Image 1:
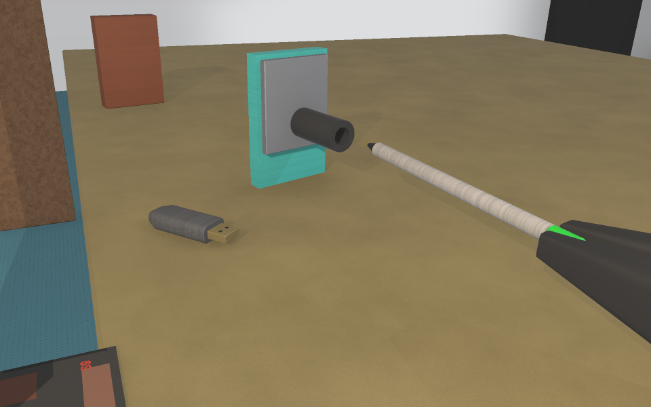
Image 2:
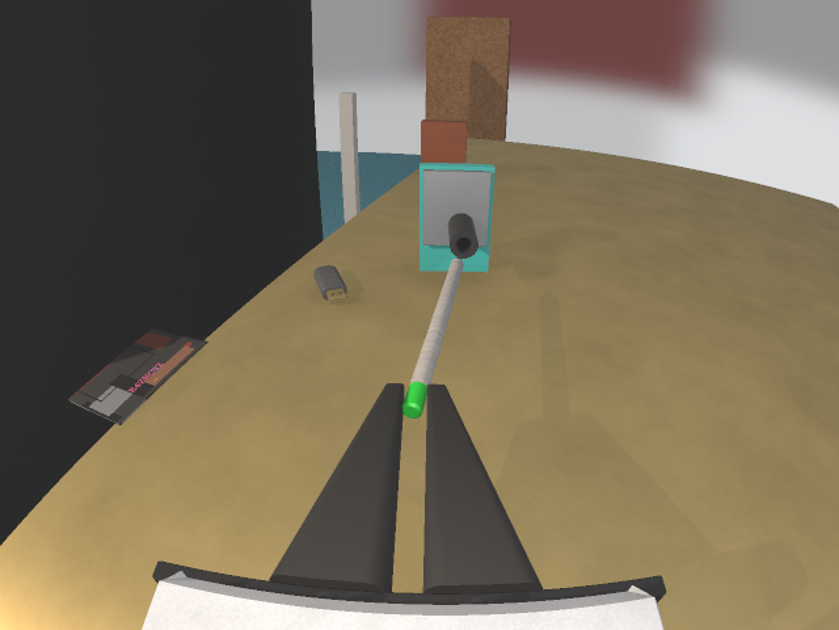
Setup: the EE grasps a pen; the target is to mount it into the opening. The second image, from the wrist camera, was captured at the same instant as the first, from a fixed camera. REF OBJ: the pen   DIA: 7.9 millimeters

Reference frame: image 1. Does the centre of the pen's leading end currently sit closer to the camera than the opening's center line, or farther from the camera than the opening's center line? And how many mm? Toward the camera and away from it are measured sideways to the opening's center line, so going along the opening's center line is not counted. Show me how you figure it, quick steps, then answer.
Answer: Image 1: leading end at [366, 143], opening at [342, 136]
Image 2: leading end at [459, 256], opening at [464, 245]
Let g be the gap along the axis, d the offset away from image 1's camera, and s the offset downward in image 1
s ≈ -0.8 mm
In image 1 it looks 14.1 mm out along the axis: 0.69 g + 0.73 d = 14.1
In image 2 it looks -3.7 mm across the axis (right is positive): 0.82 d - 0.57 s = -3.7
Solving: g = 25.8 mm, d = -5.1 mm
=> 5.1 mm closer

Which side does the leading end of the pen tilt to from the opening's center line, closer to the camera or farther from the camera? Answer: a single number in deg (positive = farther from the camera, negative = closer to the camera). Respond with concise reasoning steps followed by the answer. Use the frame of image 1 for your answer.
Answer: Leading end at [366, 143]
50 mm back along its center line: [420, 170]
If it were straight, that would be at [433, 167]
The difference has a component of 9.5 px closer to the camera
At about 1.24 px/mm, that's 9.5 / 1.24 = 7.7 mm
Its rear end leans asin(7.7 / 50) = 9° that way, so its leading end points farther from the camera
=> +9

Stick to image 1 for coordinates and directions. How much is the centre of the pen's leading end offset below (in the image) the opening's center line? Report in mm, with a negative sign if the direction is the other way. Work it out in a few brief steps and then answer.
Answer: Leading end at [366, 143], opening at [342, 136]
Gap along the axis ≈ 25.8 mm
Pushed straight in, it lands at [336, 133]
Its miss has a component of 1.4 px up in the image
Scale that way ≈ 1.68 px/mm
Offset = 1.4 / 1.68 = 0.8 mm
=> -0.8

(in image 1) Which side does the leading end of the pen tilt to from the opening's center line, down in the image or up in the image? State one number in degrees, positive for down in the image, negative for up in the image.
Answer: -4

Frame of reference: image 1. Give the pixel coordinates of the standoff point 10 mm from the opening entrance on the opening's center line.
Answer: [353, 140]

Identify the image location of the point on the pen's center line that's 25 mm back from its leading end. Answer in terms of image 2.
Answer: [454, 273]

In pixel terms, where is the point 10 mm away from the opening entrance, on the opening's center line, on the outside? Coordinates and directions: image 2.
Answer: [464, 250]

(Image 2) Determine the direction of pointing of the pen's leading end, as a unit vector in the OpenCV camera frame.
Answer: [0.18, -0.50, 0.84]

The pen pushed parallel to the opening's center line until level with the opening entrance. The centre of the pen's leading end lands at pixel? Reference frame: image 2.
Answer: [457, 241]
